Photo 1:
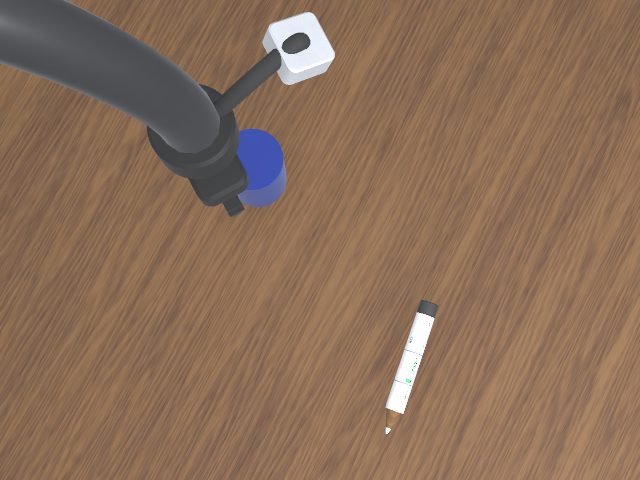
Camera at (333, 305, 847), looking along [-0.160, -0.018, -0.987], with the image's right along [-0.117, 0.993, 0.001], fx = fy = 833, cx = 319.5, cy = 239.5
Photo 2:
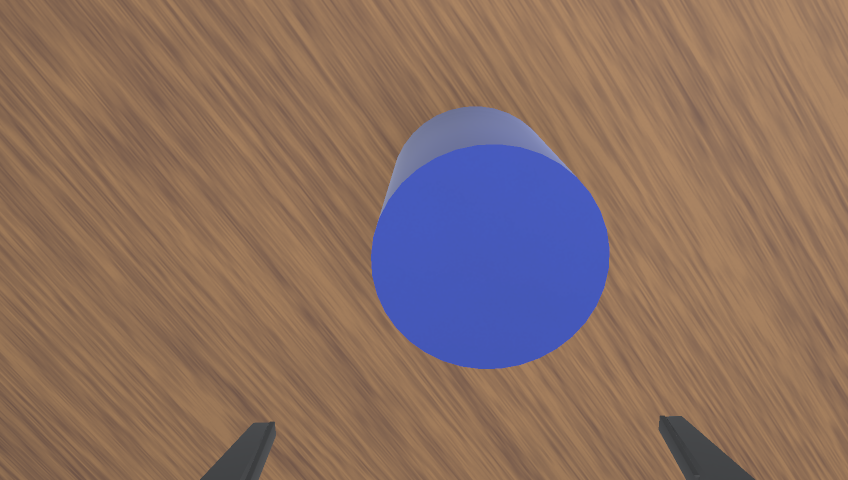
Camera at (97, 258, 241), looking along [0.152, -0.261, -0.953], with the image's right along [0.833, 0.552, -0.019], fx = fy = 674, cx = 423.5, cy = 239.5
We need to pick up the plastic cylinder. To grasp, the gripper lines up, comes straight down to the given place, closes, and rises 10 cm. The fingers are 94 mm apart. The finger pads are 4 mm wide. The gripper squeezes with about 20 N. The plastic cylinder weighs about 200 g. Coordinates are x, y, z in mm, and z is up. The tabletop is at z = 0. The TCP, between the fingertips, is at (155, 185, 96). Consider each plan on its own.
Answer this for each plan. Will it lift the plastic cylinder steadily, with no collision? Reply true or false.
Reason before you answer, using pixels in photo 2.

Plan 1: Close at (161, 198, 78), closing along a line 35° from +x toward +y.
Open fingertips: (335, 364) and (687, 358)
Their height above the table: 78 mm
Way in: clear.
The fingers overlap it by 2 mm from their tips.
They only catch its edge, so the first finger pushes it aside.
Answer: false

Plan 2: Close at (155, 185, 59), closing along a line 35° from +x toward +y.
Open fingertips: (303, 358) and (619, 352)
Their height above the table: 59 mm
Way in: clear.
Between the pads: nothing. They close 5 mm to the side of it.
Answer: false

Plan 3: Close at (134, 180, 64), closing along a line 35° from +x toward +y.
Open fingertips: (230, 342) and (556, 336)
Their height above the table: 64 mm
Way in: clear.
The fingers overlap it by 16 mm from their tips.
They only catch its edge, so the first finger pushes it aside.
Answer: false
